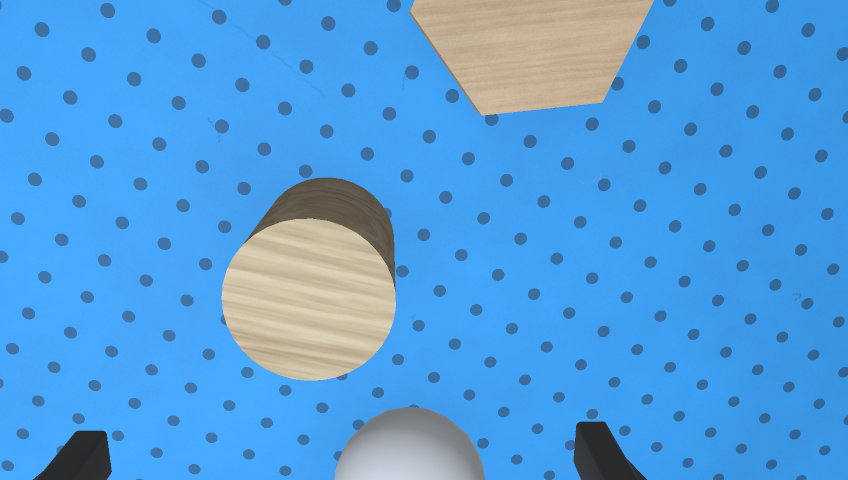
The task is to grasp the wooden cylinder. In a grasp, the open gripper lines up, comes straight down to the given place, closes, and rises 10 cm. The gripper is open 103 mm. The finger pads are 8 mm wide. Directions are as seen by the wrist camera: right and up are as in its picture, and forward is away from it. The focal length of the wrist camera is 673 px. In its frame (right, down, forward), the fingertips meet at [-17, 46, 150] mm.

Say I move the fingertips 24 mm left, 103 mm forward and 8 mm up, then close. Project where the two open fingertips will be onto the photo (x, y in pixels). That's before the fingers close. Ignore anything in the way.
[174, 343] and [450, 340]

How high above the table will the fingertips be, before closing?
25 mm

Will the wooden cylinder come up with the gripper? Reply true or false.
false
